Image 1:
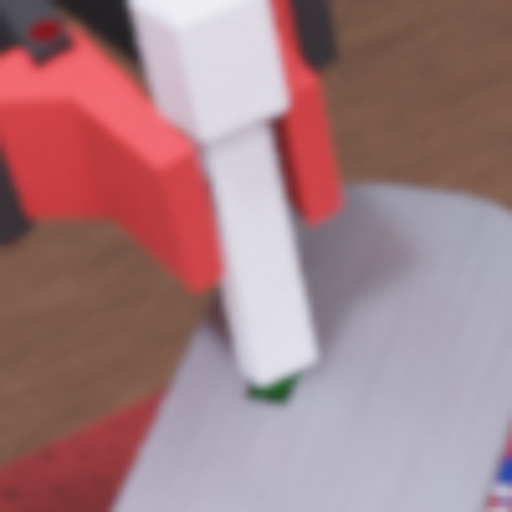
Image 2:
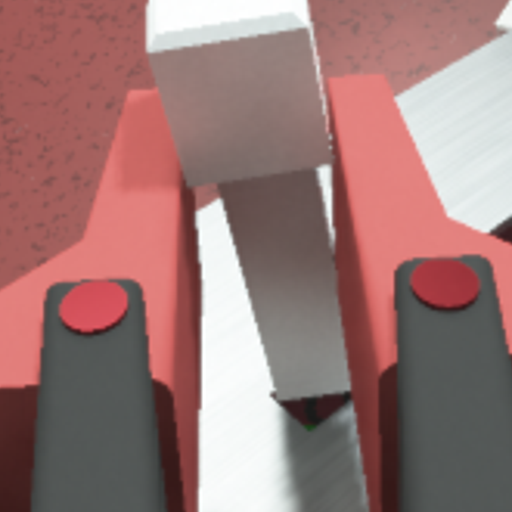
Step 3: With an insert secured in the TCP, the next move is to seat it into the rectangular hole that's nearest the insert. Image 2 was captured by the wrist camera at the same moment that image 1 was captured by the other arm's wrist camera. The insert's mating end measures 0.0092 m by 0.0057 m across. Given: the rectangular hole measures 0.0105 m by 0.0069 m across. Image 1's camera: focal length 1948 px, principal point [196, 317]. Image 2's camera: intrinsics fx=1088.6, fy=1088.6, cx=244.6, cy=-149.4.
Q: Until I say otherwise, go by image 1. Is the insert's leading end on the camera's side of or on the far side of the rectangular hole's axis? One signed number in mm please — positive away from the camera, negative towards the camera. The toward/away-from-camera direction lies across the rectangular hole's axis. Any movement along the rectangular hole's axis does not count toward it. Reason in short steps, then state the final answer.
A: Image 1: tip at [278, 364], rectangular hole at [276, 375]
Image 2: tip at [315, 371], rectangular hole at [322, 387]
Let g be the gap along the axis, d the offset away from image 1's camera, and s the offset to the right in image 1
s ≈ 0.7 mm
In image 1 it looks 1.5 mm out along the axis: 0.65 g + 0.76 d = 1.5
In image 2 it looks 1.6 mm out along the axis: 0.7 g - 0.67 d + 0.25 s = 1.6
Solving: g = 2.2 mm, d = 0.1 mm
Final answer: 0.1
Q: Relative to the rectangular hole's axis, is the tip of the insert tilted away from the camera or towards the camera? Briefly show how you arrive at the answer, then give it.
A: If it were straight, the insert would be seen about 41° from end-on
It's seen about 57° from end-on
Its rear end leans 57 - 41 = 16° away from the camera, so its tip points towards the camera
Final answer: Towards
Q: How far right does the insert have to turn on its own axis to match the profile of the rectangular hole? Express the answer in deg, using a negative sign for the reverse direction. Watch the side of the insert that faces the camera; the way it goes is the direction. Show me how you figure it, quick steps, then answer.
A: Across its tip, its midline runs from [251, 377] to [305, 351]
Matched to the rectangular hole, that would run from [267, 382] to [290, 345]
So it's rolled about 39° left
Final answer: 39
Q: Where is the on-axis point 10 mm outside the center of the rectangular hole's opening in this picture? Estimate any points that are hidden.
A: [265, 330]
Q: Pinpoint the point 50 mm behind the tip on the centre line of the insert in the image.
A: [209, 50]
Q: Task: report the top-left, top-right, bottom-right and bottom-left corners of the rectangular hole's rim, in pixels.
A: [265, 344], [310, 352], [287, 407], [241, 399]
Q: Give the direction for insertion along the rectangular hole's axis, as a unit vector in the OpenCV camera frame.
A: [0.18, 0.66, 0.73]
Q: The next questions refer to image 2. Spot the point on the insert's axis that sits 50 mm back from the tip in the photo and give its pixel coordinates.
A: [240, 52]
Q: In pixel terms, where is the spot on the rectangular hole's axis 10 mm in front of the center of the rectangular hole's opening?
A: [318, 316]
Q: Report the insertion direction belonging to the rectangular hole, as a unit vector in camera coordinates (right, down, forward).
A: [0.07, 0.94, 0.33]
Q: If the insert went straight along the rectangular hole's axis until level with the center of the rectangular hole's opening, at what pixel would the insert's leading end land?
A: [316, 386]
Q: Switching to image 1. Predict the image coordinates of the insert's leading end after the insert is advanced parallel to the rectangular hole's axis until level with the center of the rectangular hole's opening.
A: [280, 373]
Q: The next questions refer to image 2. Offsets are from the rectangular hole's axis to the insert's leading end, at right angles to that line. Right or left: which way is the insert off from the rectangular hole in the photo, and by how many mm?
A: Left, 0.7 mm
